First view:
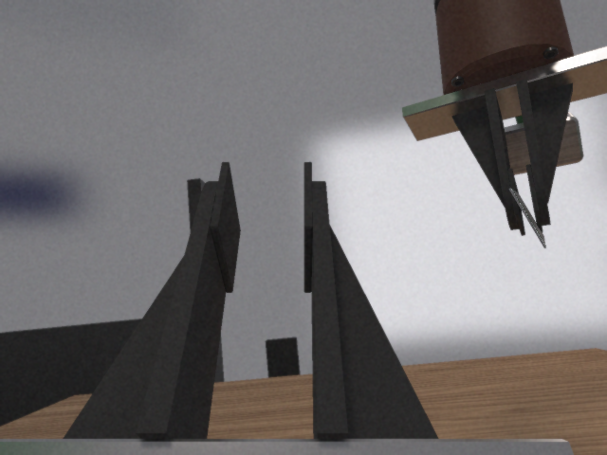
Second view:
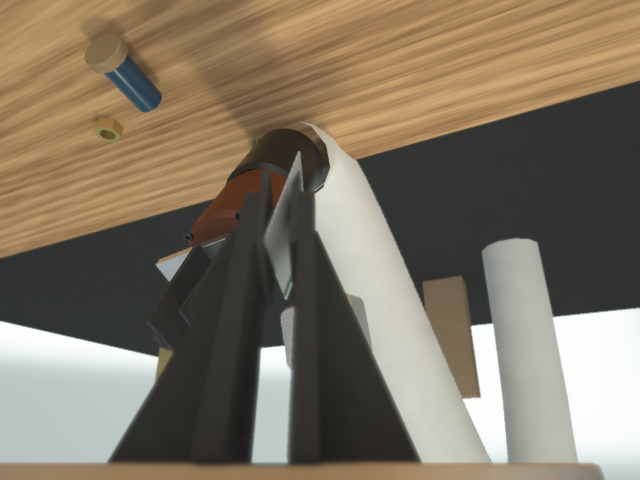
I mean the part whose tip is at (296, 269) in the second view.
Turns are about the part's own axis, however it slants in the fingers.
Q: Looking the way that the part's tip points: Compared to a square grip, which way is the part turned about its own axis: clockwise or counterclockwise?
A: clockwise

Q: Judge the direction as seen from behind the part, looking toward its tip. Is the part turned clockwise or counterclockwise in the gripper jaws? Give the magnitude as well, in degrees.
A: clockwise, 18.7°
